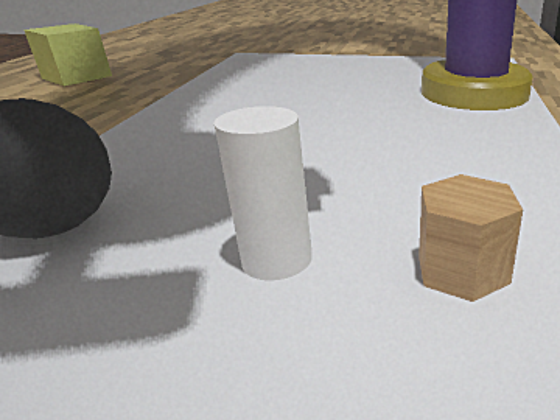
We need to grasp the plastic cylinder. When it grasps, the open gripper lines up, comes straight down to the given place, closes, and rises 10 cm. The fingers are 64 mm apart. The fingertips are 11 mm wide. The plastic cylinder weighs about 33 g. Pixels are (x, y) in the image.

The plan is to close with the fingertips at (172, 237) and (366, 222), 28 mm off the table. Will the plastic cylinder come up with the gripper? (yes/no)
no
